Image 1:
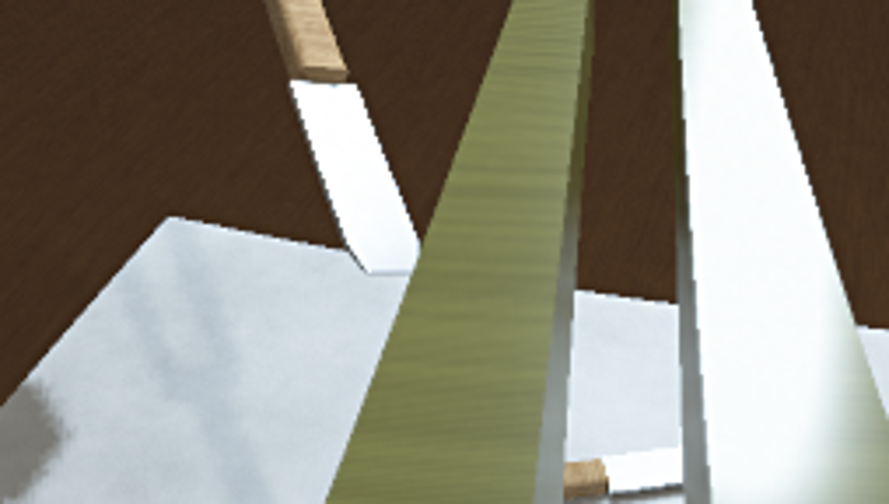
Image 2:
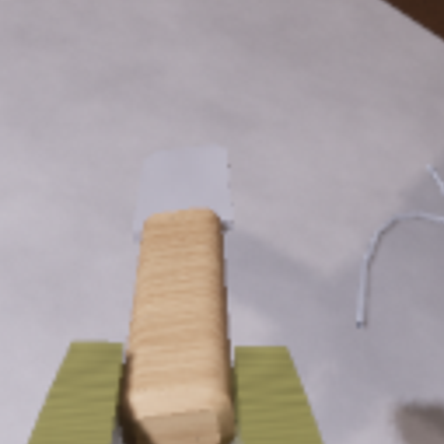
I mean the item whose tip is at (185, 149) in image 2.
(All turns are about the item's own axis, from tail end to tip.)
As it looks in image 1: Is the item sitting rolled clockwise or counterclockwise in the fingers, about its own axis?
Clockwise
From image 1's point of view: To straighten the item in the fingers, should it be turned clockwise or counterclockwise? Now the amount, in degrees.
Counterclockwise, 9°
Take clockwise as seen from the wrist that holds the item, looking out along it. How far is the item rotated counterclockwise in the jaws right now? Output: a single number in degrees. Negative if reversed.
+9
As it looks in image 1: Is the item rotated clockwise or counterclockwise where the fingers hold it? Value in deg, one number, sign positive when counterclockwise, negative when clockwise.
-9
